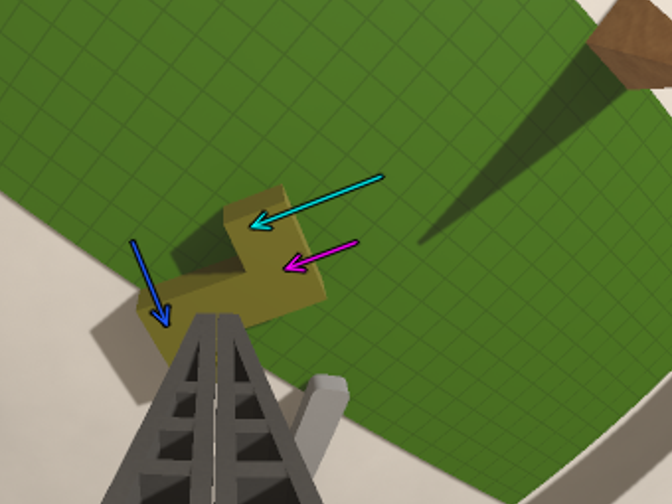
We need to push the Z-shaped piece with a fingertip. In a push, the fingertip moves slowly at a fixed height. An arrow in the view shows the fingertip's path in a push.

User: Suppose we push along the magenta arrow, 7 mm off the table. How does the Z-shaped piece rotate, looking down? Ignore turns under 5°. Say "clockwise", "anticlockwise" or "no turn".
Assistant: no turn
